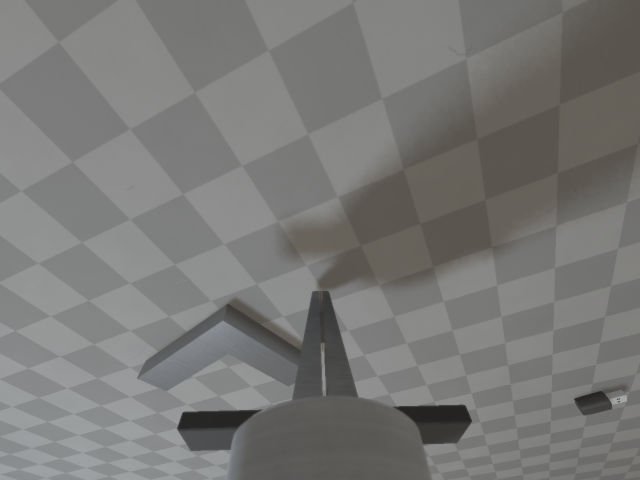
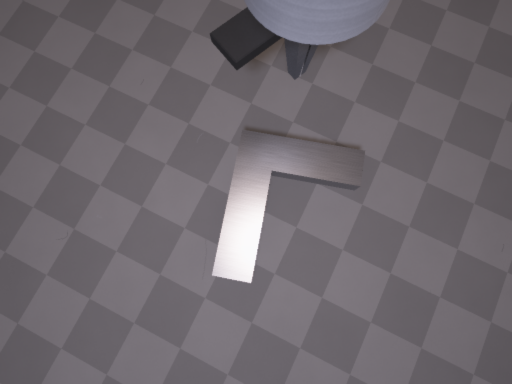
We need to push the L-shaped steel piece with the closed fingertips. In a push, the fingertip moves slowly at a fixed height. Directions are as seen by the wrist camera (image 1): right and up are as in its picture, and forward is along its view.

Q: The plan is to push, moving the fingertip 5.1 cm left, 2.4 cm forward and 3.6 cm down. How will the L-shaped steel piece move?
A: It slides along with almost no turn.

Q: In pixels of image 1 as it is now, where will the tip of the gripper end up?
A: (235, 346)
